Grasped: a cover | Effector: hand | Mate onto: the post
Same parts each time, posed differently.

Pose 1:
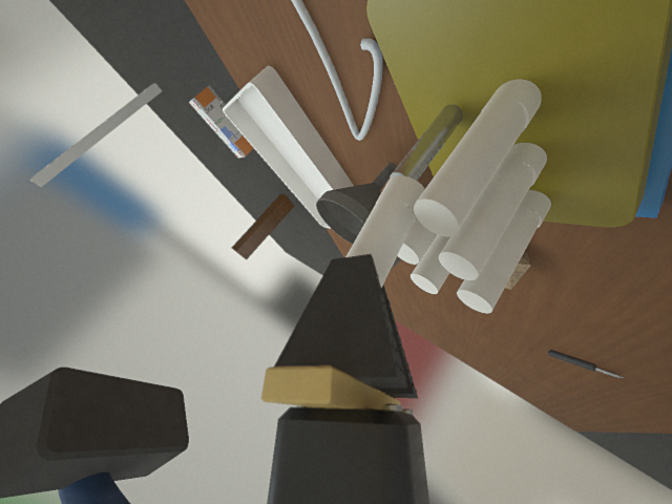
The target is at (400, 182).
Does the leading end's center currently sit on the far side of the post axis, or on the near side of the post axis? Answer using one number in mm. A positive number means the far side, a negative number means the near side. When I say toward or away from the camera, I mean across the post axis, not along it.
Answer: -2.8

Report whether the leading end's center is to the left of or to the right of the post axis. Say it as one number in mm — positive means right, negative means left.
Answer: 4.9

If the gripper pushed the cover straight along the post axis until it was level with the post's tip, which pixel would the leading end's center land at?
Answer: (410, 185)

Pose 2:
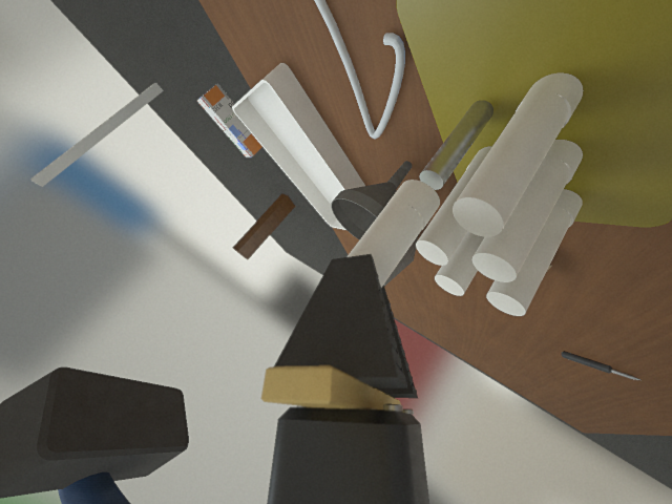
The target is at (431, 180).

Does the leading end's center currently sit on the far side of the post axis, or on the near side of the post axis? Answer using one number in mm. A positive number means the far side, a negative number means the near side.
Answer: 0.1

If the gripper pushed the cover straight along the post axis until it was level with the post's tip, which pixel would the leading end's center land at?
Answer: (431, 180)

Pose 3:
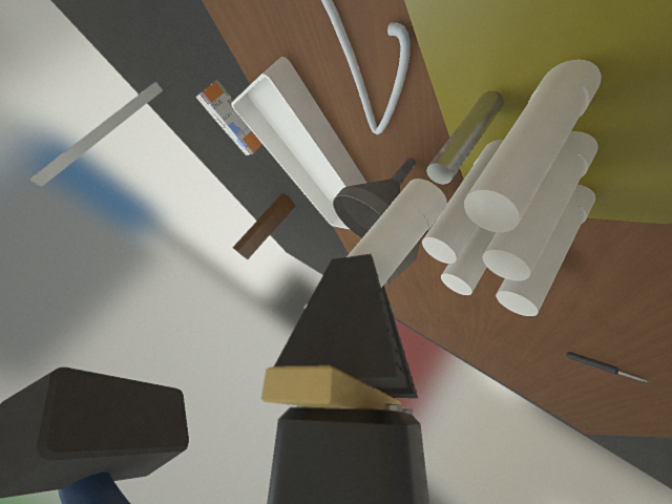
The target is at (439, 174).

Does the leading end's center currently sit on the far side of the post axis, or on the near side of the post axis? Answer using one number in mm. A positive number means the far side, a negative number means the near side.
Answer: 2.3

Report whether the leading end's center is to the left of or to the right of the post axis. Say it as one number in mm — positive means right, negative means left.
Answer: 1.2

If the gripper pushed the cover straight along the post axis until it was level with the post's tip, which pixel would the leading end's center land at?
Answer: (439, 178)

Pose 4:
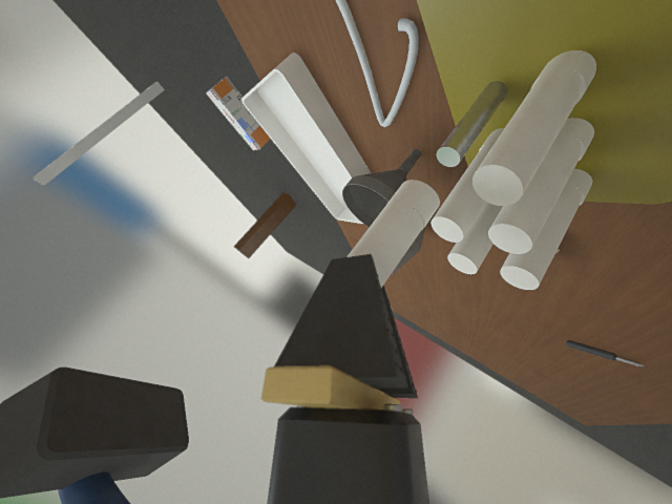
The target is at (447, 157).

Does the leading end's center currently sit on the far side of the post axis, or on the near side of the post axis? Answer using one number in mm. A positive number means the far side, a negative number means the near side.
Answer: 0.0

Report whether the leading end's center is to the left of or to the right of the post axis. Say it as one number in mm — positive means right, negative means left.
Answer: 0.0

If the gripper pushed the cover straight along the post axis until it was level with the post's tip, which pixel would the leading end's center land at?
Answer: (447, 157)

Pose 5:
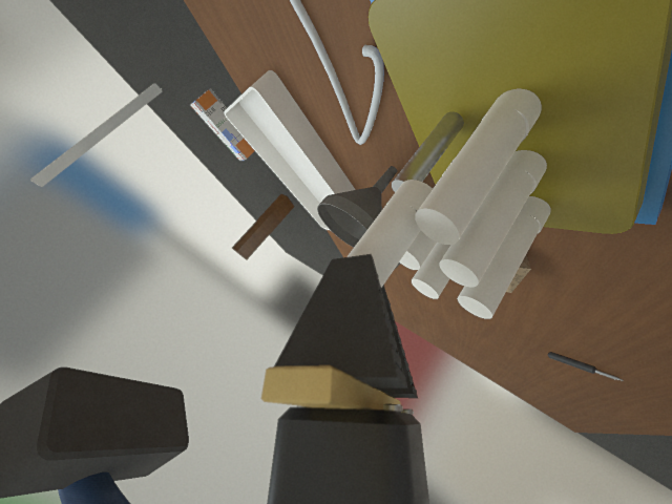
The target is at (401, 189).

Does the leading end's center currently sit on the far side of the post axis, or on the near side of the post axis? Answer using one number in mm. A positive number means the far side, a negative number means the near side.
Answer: -7.1

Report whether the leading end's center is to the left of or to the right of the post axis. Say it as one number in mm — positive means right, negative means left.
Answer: 8.8

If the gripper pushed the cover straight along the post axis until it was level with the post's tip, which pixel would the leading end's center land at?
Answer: (421, 192)

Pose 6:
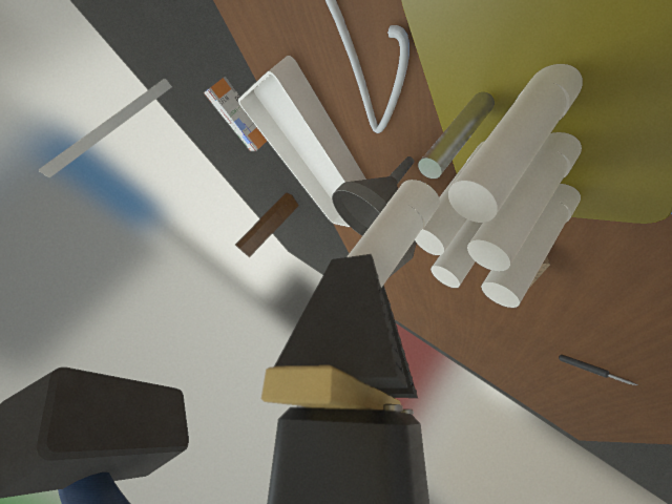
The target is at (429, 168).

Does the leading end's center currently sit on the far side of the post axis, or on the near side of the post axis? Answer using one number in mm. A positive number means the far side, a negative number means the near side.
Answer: 0.6

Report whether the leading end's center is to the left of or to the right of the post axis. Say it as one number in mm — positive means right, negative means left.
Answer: 4.5

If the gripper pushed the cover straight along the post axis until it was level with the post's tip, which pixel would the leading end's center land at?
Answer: (436, 174)

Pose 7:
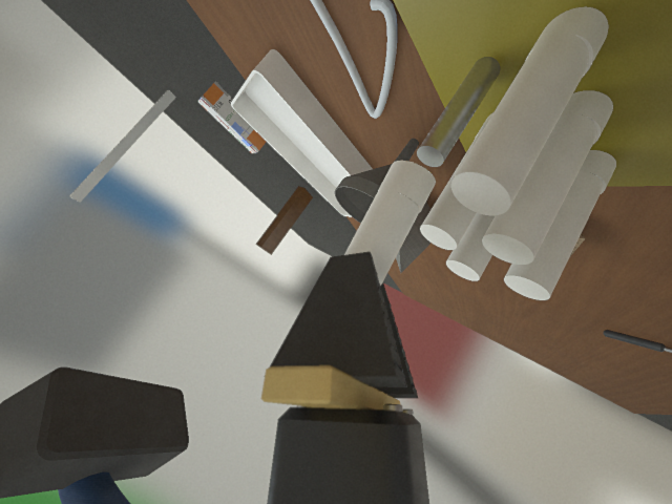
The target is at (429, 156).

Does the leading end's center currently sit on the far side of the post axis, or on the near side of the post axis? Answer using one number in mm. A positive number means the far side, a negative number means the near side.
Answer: 1.0

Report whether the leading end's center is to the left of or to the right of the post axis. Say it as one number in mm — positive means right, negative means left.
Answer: -1.9

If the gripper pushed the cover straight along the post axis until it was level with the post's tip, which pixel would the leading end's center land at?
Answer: (425, 155)

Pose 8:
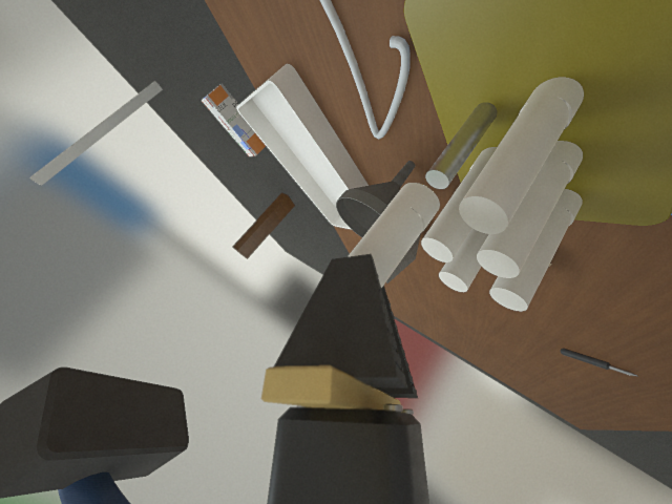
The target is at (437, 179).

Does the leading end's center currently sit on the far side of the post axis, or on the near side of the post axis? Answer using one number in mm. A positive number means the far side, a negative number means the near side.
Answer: -1.7

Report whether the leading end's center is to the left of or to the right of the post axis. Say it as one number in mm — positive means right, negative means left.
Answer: -1.3

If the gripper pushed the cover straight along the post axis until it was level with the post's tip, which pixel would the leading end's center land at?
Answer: (436, 176)
